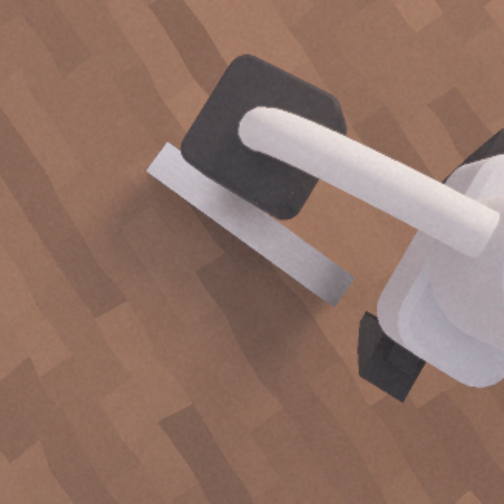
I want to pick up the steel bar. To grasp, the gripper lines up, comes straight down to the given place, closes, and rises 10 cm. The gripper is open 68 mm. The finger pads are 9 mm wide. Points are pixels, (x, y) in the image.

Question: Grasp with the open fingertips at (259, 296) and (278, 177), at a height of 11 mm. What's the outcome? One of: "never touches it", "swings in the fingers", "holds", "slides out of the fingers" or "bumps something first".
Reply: swings in the fingers
